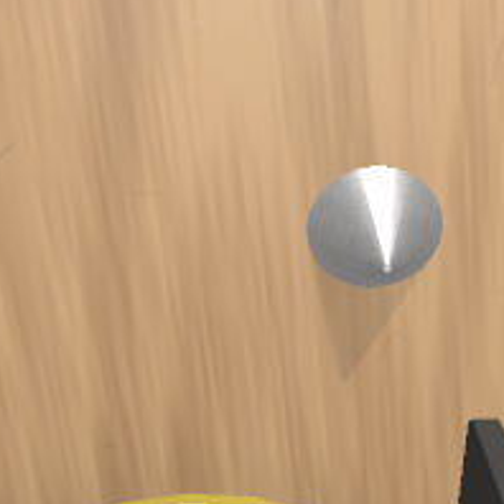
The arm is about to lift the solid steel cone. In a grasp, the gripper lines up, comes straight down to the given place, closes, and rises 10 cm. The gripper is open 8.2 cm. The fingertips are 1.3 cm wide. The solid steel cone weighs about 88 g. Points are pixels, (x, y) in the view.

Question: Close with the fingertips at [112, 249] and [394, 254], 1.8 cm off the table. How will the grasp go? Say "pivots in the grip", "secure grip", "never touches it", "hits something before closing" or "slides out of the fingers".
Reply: hits something before closing
